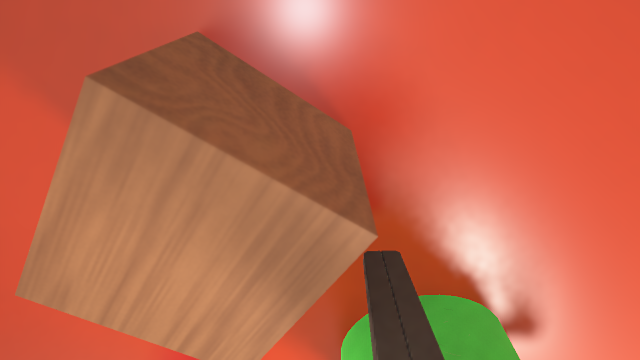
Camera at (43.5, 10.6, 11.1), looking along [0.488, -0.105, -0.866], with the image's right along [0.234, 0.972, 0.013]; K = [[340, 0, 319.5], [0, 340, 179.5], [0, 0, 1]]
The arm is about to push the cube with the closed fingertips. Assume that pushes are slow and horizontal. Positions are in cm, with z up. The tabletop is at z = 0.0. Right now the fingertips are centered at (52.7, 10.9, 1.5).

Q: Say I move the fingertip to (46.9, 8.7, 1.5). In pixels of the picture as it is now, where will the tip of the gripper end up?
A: (280, 126)

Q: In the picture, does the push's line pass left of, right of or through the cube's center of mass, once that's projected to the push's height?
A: Right of it

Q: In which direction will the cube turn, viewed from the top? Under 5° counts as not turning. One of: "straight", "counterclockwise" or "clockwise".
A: counterclockwise
